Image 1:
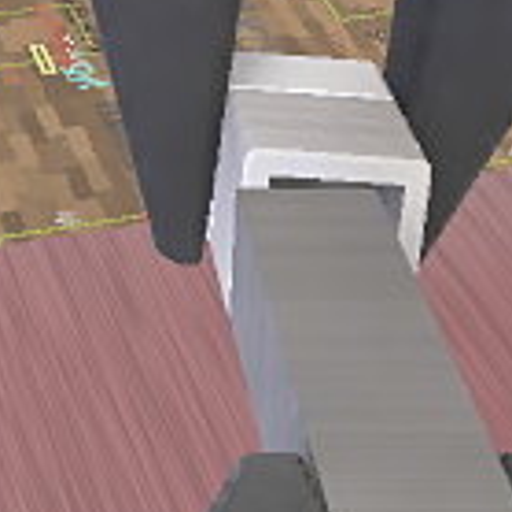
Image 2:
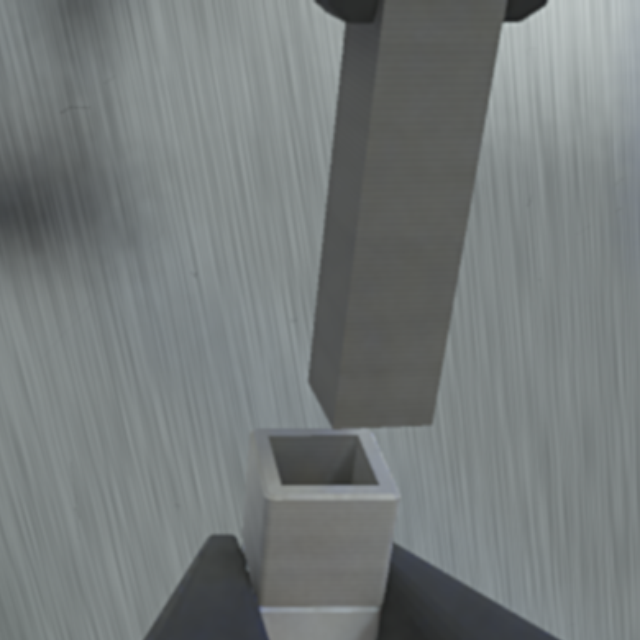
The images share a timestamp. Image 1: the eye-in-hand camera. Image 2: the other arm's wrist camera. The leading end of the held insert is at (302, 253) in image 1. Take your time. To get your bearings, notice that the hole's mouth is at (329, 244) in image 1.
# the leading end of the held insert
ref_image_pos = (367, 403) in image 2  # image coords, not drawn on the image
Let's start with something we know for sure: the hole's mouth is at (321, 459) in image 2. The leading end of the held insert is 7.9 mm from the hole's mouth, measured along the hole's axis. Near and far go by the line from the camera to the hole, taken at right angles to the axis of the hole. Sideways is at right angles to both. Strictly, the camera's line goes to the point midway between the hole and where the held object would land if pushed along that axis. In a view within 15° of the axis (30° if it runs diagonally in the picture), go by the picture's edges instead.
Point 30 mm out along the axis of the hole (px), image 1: (402, 438)
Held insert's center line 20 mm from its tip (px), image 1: (346, 383)
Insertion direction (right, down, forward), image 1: [-0.01, -0.32, 0.95]
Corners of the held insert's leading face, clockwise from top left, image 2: (307, 382), (399, 378), (432, 425), (332, 429)
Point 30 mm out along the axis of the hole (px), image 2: (354, 173)
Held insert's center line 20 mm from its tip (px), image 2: (395, 204)
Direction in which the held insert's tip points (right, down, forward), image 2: [-0.01, 0.88, 0.48]
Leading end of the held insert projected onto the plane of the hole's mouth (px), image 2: (358, 471)
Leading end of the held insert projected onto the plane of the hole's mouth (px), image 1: (287, 211)
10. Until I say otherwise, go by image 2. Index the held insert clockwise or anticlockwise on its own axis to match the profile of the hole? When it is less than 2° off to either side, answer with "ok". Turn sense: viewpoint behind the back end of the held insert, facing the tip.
Clockwise
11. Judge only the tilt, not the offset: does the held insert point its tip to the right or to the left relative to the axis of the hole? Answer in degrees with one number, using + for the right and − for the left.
0.0
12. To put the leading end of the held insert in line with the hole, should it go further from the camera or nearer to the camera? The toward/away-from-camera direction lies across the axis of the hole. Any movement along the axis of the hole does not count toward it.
Further
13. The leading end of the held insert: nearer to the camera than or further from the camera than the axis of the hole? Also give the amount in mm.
1.4 mm nearer
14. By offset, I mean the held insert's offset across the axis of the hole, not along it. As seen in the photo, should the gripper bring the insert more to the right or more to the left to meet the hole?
It should bring it more to the left.
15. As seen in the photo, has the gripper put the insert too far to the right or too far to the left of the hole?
It has put it too far to the right.
